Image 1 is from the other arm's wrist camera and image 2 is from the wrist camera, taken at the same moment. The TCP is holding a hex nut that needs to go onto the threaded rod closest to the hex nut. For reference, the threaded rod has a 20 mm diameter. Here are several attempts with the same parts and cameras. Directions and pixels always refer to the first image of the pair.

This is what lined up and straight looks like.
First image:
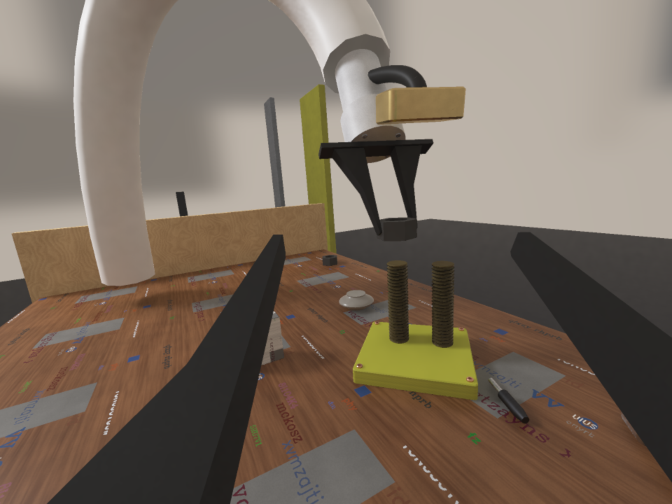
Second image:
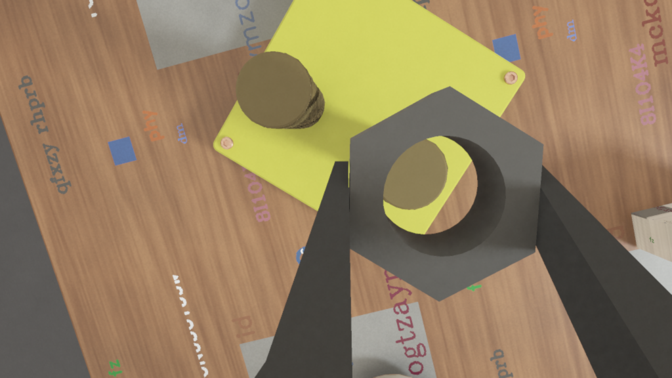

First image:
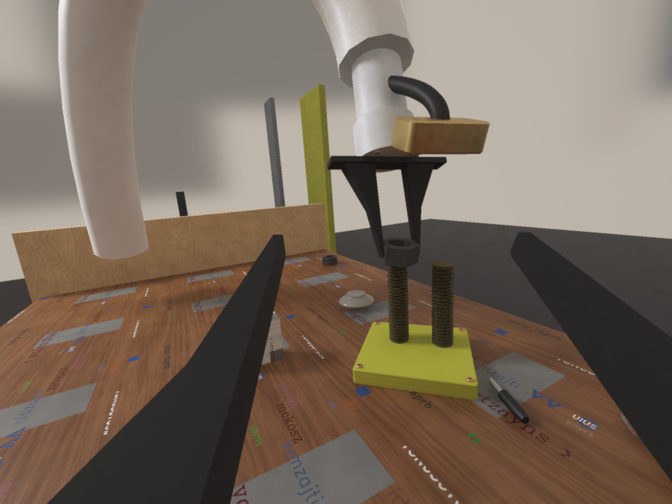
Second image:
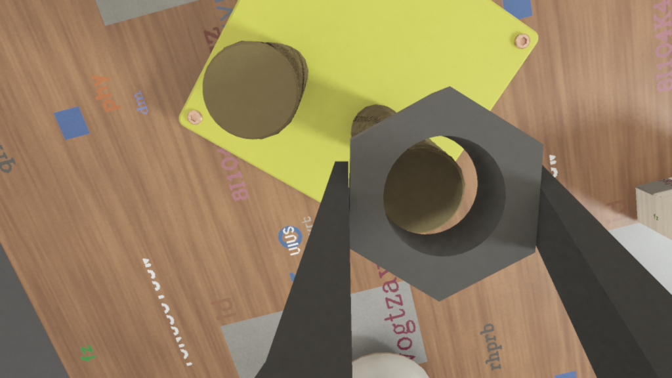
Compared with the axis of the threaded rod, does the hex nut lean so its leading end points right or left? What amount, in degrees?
left, 6.7 degrees
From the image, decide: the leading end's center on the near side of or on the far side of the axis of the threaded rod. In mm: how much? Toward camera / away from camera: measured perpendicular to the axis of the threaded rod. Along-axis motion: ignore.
near side, 3 mm
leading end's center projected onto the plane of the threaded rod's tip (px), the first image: [397, 263]
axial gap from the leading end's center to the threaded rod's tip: 3 mm

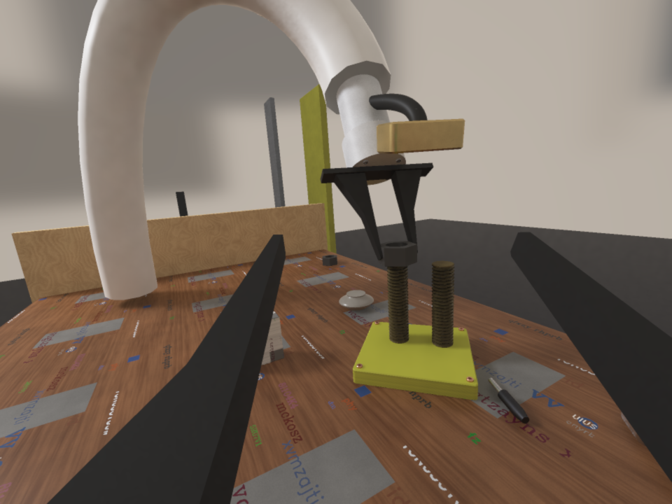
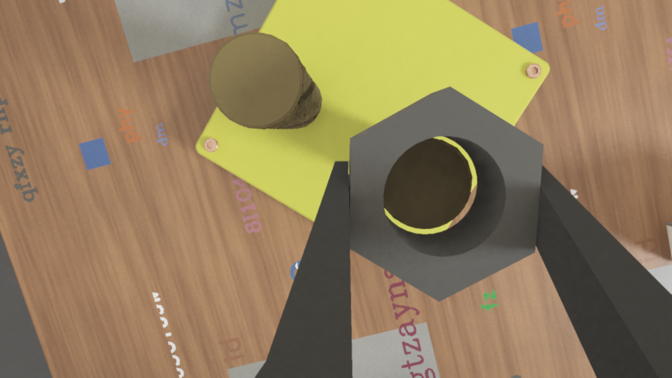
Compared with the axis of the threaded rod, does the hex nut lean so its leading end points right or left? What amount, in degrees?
right, 0.4 degrees
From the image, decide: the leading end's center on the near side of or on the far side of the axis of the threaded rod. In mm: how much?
0 mm
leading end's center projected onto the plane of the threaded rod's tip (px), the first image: [397, 262]
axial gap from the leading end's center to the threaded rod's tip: 1 mm

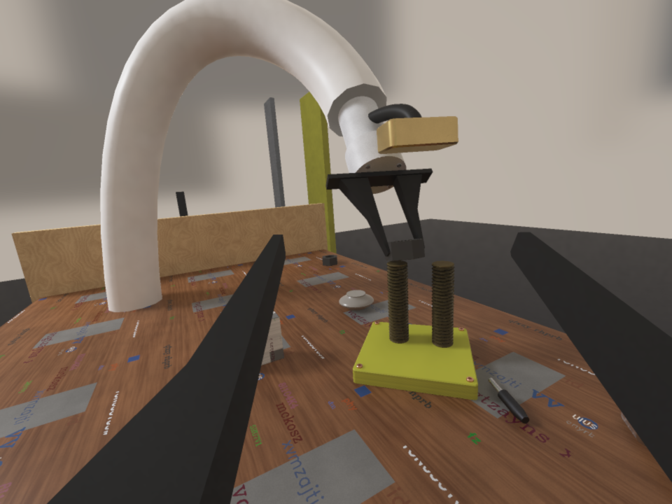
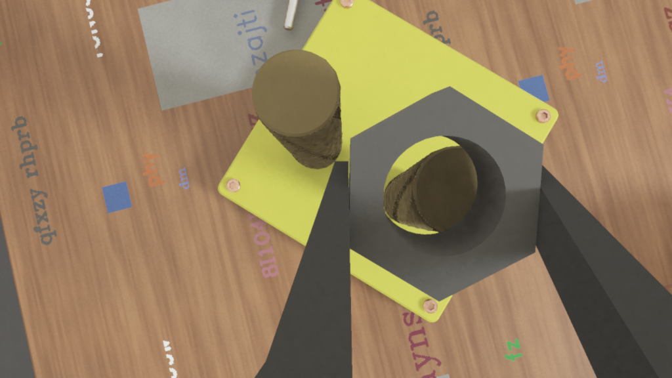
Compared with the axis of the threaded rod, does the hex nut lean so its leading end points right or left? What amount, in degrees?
right, 4.2 degrees
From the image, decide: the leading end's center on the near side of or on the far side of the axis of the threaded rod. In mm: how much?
far side, 2 mm
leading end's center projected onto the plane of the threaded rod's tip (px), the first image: [404, 262]
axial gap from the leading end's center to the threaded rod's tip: 3 mm
